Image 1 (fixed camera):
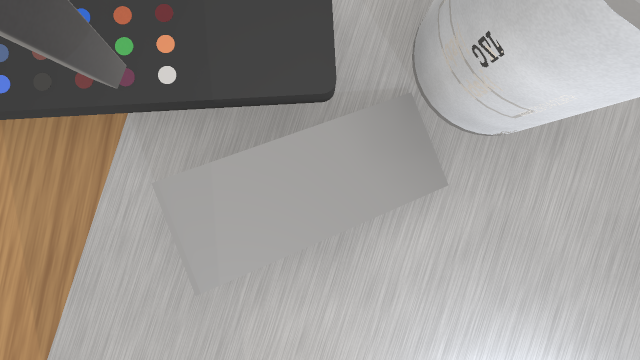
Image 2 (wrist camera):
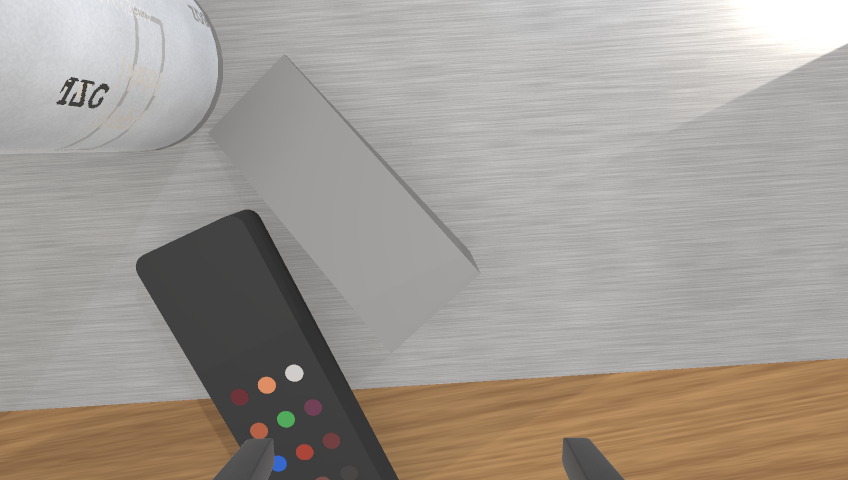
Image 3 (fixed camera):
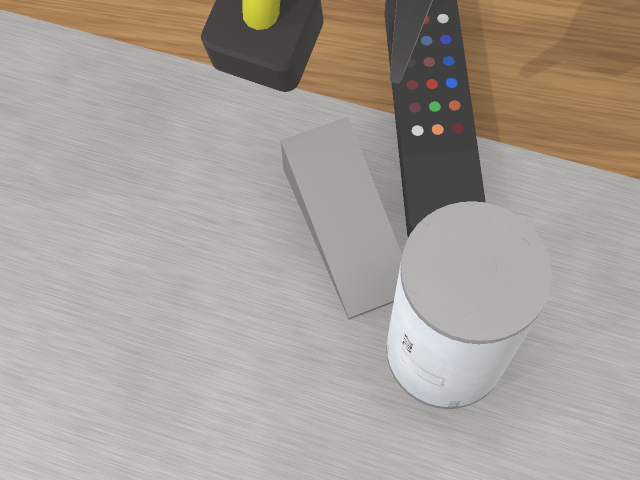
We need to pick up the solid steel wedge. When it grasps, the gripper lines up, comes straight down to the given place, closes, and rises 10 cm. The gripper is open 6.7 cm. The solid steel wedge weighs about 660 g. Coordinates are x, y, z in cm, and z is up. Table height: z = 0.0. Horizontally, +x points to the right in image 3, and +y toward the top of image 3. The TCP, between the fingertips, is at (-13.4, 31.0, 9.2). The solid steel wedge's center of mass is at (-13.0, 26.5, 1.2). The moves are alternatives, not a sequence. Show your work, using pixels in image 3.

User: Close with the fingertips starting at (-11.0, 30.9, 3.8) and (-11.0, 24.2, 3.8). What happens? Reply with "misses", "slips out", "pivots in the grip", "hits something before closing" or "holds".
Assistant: Open fingertips: (373, 112) and (376, 217)
Their height above the table: 3.8 cm
Way in: clear.
Between the pads: nothing. They close 1.1 cm short of it.
Answer: misses

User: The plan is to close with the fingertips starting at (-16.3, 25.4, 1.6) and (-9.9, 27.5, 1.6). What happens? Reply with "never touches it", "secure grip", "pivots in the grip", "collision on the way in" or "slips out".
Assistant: Open fingertips: (283, 214) and (392, 181)
Their height above the table: 1.6 cm
Way in: clear.
The fingers overlap it by 1.0 cm from their tips.
Width at the pads: 4.1 cm
Once gripped, the pads press on it head-on.
Weight: about 660 g
Center of mass: (338, 200), 0.1 cm horizontally from the middle of where it's gripped
The pads can hold that.
Answer: secure grip

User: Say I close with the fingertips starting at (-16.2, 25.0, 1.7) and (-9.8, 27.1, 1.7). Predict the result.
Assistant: Open fingertips: (283, 220) and (393, 186)
Their height above the table: 1.7 cm
Way in: clear.
The fingers overlap it by 0.7 cm from their tips.
Width at the pads: 4.1 cm
Once gripped, the pads press on it head-on.
Weight: about 660 g
Center of mass: (338, 200), 0.5 cm horizontally from the middle of where it's gripped
The pads can hold that.
Answer: It's held firmly, and lifts cleanly.
